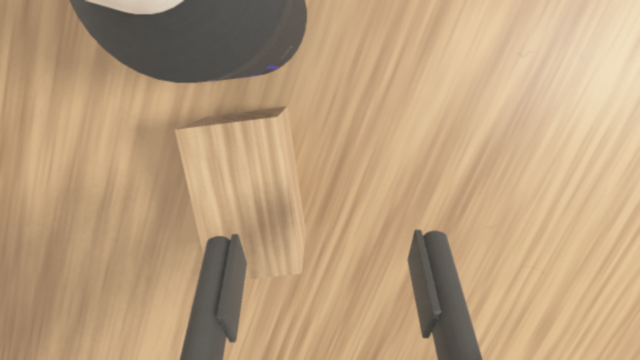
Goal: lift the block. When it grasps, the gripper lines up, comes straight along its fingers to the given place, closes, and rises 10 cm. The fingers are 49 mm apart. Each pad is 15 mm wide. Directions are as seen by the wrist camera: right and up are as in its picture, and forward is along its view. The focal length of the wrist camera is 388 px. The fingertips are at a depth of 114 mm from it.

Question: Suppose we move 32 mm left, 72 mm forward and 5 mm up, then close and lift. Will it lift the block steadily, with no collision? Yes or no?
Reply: Yes

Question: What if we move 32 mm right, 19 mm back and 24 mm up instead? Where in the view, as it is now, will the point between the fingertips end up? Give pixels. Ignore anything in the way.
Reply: (459, 162)

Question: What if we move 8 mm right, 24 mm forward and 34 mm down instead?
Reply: (348, 331)
